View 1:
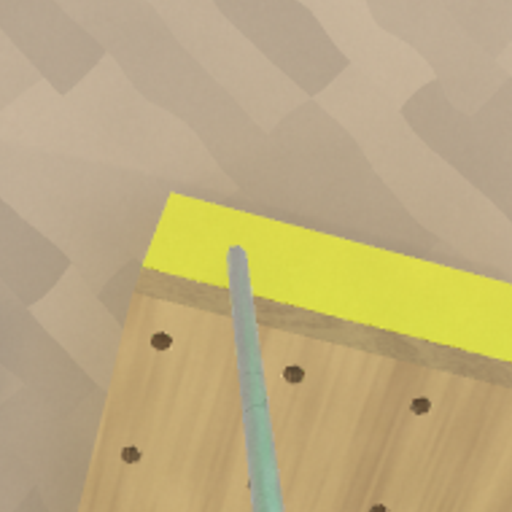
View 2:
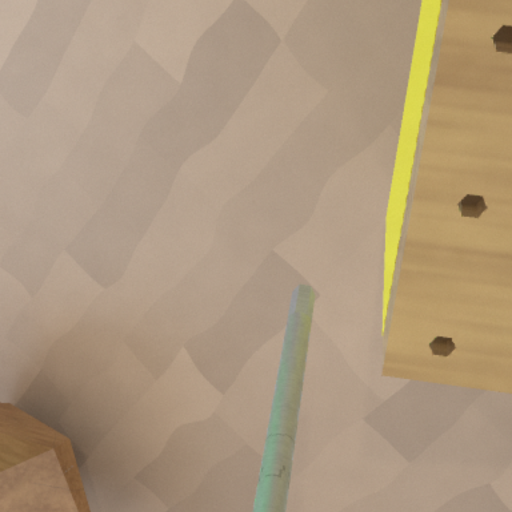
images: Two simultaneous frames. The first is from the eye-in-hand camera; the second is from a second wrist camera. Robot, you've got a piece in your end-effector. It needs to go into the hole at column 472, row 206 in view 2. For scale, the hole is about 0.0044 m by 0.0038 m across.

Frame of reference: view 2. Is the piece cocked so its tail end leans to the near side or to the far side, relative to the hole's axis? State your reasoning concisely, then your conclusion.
If it were straight, the piece would be seen about 34° from end-on
It's seen about 27° from end-on
Its tail end leans 34 - 27 = 7° to the near side, so its tip points to the far side
=> near side
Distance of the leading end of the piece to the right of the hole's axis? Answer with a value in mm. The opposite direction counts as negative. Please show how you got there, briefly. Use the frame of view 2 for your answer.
Tip at (303, 293), hole at (472, 206)
Gap along the axis ≈ 3.0 mm
Pushed straight in, it lands at (305, 282)
Its miss has a component of 164.2 px left
Scale that way ≈ 6.49 px/mm
Offset = 164.2 / 6.49 = 25.3 mm
=> -25.3
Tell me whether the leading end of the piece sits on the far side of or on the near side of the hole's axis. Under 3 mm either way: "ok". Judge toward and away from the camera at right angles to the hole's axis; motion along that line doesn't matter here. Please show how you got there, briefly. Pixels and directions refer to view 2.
View 2: tip at (303, 293), hole at (472, 206)
View 1: tip at (236, 253), hole at (293, 374)
Let g be the gap along the axis, d the offset away from view 2's camera, and s the offset to the right in view 2
s ≈ -25.3 mm
In view 2 it looks 10.8 mm out along the axis: 0.49 g + 0.86 d + 0.14 s = 10.8
In view 1 it looks -21.7 mm out along the axis: 0.52 g - 0.13 d + 0.84 s = -21.7
Solving: g = 2.9 mm, d = 15.0 mm
=> far side
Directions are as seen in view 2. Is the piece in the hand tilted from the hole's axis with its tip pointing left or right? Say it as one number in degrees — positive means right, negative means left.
-1
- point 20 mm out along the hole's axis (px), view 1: (292, 434)
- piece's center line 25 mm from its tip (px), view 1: (244, 321)
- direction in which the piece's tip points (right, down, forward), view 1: [-0.14, -0.40, 0.91]
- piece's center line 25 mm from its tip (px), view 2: (291, 374)
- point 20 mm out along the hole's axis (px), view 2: (480, 278)
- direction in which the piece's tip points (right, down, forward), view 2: [0.12, -0.40, 0.91]
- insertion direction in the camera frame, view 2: [0.13, -0.51, 0.85]
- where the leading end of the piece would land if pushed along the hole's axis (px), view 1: (237, 246)
